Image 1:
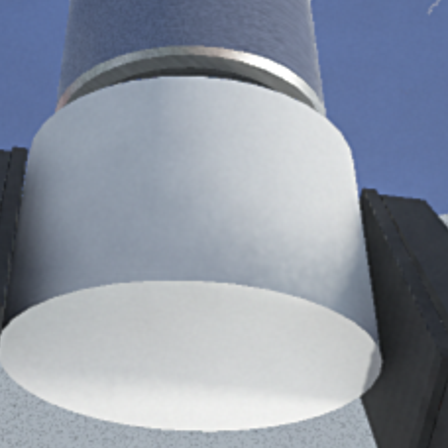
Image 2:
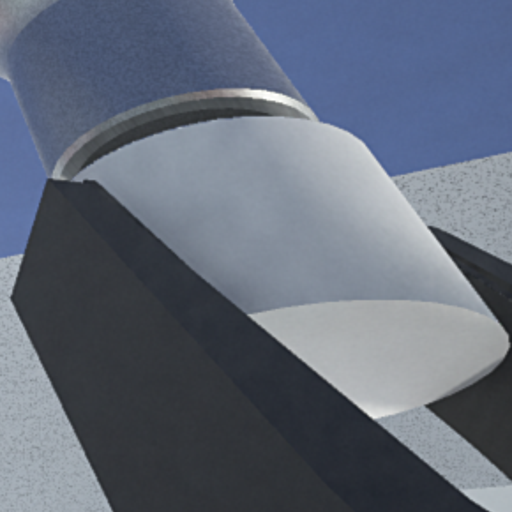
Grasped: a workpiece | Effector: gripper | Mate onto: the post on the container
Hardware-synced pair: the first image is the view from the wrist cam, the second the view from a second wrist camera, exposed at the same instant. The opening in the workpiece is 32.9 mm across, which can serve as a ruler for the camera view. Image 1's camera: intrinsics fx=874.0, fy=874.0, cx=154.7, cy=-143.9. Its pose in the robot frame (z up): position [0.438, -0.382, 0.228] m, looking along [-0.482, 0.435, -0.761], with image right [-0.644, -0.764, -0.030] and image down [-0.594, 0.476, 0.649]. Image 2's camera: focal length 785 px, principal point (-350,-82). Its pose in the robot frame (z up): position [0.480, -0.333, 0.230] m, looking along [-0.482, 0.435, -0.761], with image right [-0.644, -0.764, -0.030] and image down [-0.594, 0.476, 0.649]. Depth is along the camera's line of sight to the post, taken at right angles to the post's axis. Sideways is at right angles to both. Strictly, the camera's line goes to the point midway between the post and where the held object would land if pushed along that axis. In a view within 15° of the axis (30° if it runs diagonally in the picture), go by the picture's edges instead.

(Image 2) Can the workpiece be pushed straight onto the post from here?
Yes. It's lined up and straight, so guide it straight on.
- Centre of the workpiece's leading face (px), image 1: (189,170)
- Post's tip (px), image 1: (189,134)
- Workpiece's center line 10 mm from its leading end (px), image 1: (188,260)
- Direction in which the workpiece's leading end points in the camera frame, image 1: [0.04, -0.65, 0.76]
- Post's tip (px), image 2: (183,168)
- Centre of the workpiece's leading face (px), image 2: (201,201)
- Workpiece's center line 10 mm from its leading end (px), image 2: (244,281)
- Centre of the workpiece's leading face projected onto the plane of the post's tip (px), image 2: (183,168)
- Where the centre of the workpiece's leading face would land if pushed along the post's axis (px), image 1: (189,134)

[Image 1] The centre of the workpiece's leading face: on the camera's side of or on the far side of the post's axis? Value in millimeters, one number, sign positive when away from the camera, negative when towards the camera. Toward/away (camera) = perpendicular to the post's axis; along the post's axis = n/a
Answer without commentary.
0.0

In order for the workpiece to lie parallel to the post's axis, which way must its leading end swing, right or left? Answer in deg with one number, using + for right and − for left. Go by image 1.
-1
